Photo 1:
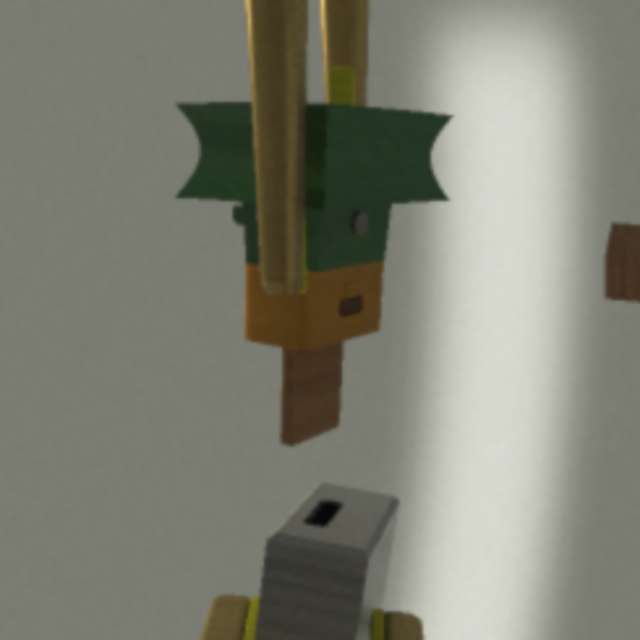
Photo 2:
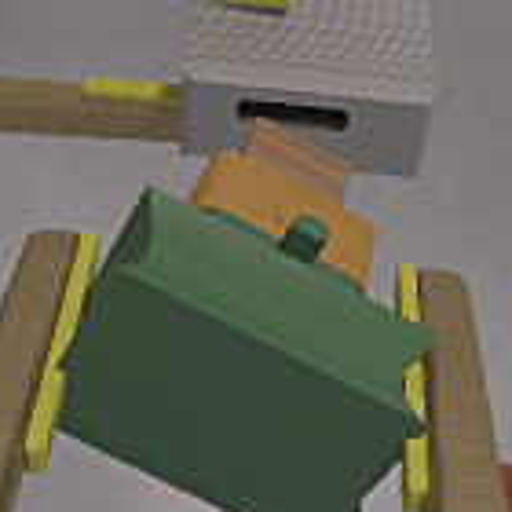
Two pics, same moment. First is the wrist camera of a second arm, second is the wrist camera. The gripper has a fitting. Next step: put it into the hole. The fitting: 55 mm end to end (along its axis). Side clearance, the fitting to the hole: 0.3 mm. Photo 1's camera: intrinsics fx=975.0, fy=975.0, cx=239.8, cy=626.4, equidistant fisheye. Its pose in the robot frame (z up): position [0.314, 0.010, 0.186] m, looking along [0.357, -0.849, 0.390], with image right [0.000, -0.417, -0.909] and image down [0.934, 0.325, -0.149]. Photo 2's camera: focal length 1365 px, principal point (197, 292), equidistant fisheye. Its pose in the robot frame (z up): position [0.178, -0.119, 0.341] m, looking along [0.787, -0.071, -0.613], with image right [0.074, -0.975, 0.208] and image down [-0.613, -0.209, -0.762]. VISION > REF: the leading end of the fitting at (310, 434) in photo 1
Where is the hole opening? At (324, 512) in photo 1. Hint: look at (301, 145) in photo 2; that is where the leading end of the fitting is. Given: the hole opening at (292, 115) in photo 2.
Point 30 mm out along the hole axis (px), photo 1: (348, 338)
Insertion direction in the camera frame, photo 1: [-0.11, 0.91, 0.40]
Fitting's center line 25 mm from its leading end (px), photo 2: (270, 255)
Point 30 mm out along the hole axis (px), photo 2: (282, 251)
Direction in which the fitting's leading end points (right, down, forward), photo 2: [0.22, -0.64, 0.74]
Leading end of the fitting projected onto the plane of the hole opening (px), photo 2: (305, 93)
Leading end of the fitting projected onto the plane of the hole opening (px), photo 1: (301, 505)

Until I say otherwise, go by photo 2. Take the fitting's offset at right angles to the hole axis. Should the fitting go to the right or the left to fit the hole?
It should go to the left.

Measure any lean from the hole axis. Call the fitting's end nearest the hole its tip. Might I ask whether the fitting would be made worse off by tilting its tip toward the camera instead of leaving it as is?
No

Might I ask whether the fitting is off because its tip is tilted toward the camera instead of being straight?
No

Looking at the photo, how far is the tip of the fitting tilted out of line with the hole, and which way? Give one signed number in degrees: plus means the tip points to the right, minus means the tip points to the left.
7°

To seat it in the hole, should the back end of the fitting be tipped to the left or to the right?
right

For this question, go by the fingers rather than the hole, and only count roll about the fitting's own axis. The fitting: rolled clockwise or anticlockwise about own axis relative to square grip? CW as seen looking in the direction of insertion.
Clockwise

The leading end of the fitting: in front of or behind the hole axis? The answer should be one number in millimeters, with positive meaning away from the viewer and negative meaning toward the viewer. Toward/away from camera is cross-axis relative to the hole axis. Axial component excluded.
-4.3

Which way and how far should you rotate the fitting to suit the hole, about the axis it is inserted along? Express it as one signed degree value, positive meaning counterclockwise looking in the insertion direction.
+21°

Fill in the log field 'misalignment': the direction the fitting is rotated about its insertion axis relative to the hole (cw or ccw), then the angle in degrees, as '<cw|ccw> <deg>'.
cw 21
